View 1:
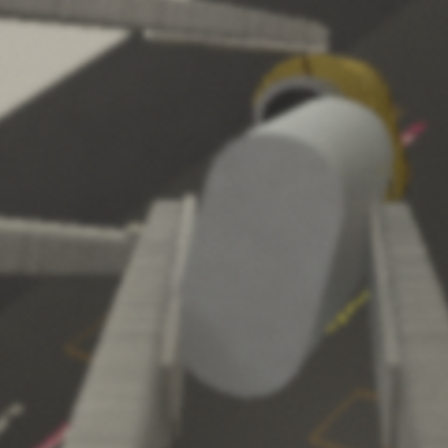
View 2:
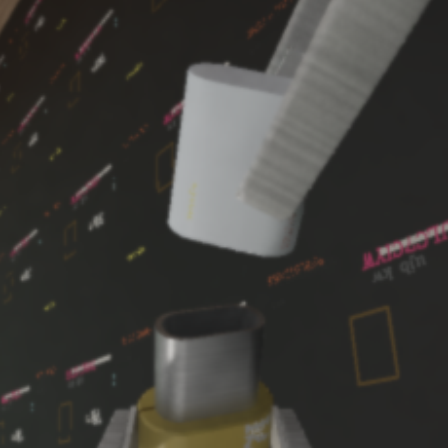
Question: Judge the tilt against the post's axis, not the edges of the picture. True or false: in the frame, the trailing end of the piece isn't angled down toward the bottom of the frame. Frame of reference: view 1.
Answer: False

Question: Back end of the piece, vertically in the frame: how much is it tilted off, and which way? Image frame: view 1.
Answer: 6°, down

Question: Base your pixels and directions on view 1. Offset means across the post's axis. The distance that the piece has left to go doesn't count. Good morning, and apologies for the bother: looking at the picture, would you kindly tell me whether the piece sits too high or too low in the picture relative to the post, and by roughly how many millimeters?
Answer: Too low, by 4.1 mm

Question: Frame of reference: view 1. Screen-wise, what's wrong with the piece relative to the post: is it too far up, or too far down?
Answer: It's too far down on the screen.

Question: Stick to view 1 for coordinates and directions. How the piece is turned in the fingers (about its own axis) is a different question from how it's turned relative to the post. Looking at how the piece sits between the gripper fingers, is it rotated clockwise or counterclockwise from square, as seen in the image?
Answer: Clockwise

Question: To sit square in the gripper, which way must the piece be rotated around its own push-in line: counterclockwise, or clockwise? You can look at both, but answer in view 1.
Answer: It must be rotated counterclockwise, by 15 degrees.

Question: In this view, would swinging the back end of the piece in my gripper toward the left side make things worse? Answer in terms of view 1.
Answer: Yes

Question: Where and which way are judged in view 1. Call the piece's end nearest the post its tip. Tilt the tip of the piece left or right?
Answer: Left

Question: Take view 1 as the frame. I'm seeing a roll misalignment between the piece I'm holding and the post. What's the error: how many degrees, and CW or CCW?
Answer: 30° CW

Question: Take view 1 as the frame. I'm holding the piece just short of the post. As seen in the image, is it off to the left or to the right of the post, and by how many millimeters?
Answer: To the right, 4.8 mm
